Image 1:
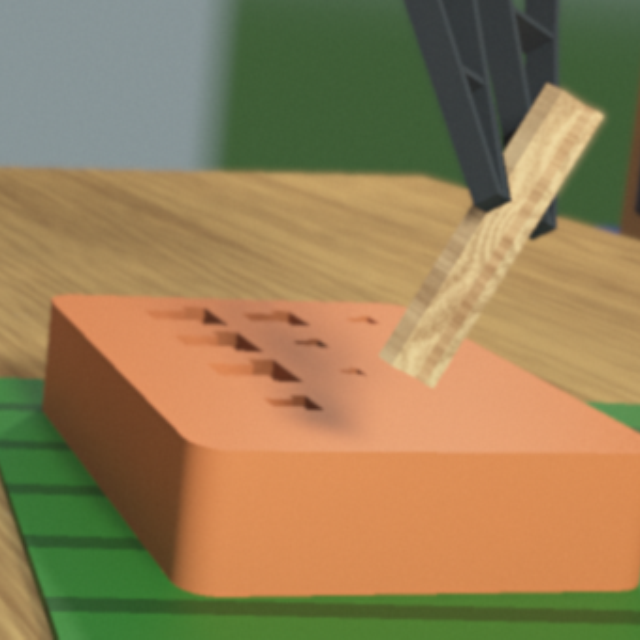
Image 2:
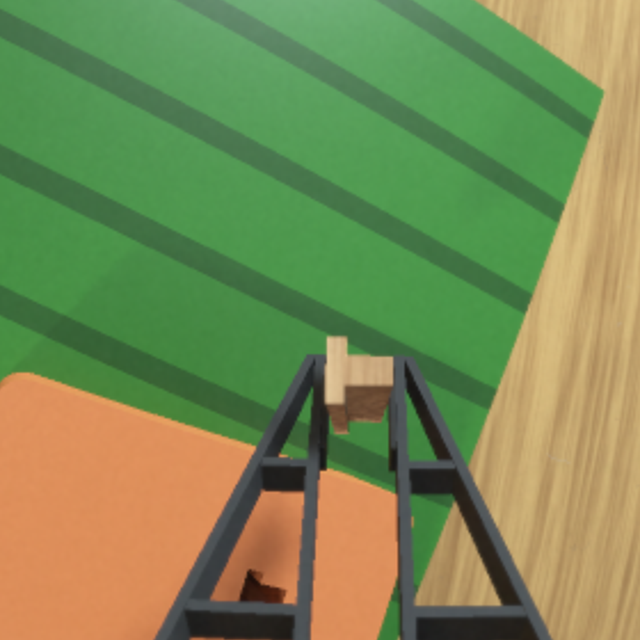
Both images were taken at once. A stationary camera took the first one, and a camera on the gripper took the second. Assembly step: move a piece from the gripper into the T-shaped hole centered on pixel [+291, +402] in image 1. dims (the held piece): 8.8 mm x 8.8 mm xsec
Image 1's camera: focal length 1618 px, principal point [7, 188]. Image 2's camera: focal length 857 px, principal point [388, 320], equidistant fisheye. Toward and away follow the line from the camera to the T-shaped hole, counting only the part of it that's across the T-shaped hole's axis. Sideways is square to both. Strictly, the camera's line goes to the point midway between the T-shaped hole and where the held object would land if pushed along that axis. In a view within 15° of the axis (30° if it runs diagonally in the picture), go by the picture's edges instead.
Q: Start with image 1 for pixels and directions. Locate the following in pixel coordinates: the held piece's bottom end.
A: [401, 368]

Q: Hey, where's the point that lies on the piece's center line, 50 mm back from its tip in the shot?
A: [557, 118]

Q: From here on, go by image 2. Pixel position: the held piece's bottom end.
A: [358, 412]

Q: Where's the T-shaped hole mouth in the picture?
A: [262, 595]

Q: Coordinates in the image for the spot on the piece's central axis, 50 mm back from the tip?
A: [359, 374]

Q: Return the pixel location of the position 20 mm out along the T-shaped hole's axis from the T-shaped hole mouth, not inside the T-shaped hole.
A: [292, 624]

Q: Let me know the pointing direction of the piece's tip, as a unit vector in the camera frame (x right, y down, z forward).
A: [-0.04, 0.21, 0.98]

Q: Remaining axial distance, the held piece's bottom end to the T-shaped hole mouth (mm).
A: 20 mm

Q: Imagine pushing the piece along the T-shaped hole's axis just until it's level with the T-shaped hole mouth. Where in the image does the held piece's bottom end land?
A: [322, 403]

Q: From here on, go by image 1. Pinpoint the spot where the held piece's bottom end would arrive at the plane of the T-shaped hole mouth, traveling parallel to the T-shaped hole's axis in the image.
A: [387, 479]

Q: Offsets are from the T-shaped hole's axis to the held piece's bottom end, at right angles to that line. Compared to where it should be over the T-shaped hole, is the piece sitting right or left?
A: right

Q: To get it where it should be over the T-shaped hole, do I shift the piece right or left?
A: left

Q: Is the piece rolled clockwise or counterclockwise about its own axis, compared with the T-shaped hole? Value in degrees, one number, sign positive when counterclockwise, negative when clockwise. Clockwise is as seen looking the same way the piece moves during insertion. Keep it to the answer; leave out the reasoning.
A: 15

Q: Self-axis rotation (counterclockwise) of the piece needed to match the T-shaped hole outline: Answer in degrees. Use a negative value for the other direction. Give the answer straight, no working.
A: -15

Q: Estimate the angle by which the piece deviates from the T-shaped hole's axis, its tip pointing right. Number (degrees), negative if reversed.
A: -24

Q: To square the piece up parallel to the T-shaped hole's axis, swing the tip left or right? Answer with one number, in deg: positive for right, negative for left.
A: 24

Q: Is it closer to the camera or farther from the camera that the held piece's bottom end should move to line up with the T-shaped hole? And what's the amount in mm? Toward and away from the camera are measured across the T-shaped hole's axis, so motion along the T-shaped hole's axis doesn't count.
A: farther, 40 mm

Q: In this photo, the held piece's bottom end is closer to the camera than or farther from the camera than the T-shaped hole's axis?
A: closer

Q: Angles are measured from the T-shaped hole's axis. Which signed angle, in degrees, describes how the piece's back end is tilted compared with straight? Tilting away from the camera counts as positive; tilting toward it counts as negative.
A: +8°

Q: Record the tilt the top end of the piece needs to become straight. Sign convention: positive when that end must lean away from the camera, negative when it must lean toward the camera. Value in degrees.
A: -8°
